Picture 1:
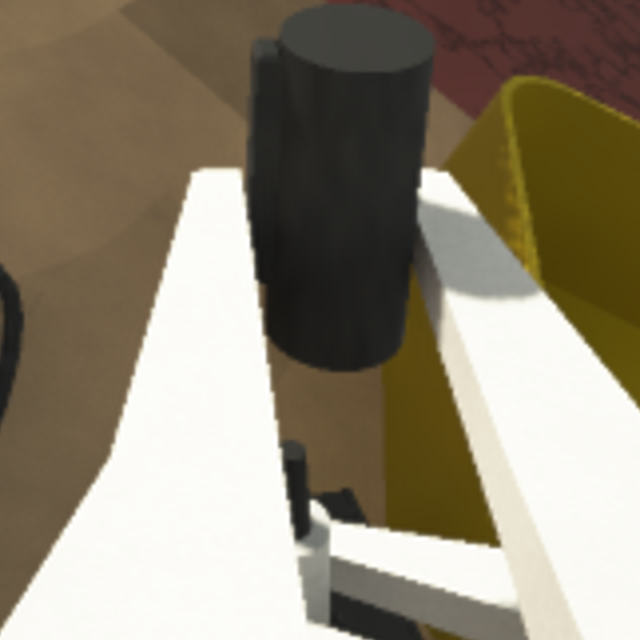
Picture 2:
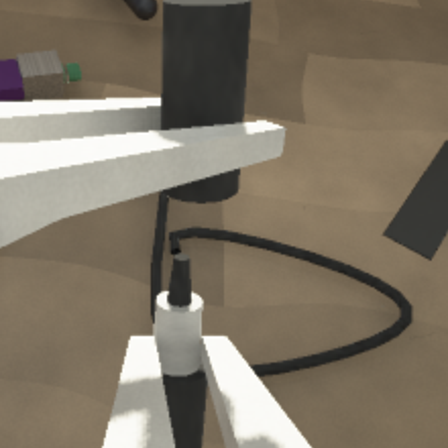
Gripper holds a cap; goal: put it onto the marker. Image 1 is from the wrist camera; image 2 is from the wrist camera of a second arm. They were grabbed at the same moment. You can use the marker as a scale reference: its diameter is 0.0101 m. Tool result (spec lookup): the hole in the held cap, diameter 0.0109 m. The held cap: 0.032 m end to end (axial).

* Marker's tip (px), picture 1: [291, 450]
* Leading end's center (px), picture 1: [333, 326]
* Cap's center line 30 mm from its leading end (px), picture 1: [354, 58]
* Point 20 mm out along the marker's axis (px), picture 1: [298, 286]
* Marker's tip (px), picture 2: [181, 257]
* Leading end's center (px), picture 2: [198, 188]
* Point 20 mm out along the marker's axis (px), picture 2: [188, 157]
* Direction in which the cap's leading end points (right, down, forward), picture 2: [0.03, 0.90, 0.44]
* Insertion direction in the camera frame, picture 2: [0.00, 0.91, 0.41]
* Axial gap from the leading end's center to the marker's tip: 15 mm
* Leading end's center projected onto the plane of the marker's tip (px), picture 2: [193, 264]
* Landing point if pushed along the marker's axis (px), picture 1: [326, 448]
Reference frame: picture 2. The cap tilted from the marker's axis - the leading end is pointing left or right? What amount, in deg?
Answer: Right, 1.4°
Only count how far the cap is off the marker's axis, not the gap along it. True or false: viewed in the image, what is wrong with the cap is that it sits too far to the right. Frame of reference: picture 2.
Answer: True
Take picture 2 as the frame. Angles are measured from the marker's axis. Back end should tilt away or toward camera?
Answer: away
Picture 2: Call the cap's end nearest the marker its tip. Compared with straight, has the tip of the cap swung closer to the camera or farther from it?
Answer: farther
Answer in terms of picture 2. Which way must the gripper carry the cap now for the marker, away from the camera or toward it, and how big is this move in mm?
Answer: Away from the camera, 3 mm.
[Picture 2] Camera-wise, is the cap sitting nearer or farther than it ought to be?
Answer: nearer
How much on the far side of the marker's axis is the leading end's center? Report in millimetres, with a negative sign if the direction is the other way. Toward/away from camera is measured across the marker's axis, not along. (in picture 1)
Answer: 1
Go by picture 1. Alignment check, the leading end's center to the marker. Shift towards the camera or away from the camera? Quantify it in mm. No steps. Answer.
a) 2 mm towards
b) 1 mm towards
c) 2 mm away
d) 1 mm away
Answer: b
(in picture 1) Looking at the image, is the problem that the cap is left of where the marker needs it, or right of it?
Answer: It's right of it.
